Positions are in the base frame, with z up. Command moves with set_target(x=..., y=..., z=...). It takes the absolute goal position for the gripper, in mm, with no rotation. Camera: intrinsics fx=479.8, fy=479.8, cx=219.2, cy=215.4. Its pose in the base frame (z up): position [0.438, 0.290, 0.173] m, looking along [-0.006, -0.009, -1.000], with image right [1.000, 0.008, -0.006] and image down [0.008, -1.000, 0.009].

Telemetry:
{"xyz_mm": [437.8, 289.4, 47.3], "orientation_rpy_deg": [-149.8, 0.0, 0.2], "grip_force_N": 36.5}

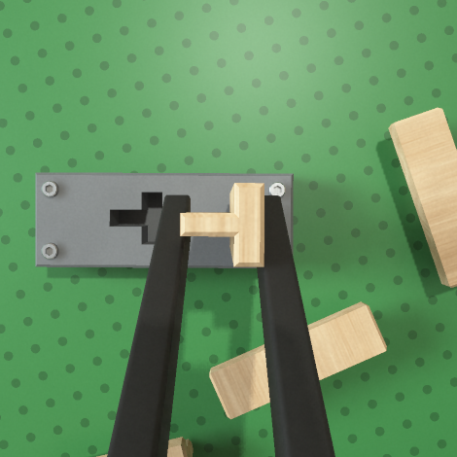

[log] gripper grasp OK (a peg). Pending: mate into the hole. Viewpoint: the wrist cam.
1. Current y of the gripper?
289.4 mm

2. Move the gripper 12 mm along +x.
set_target(x=449.8, y=289.4, z=47.3)
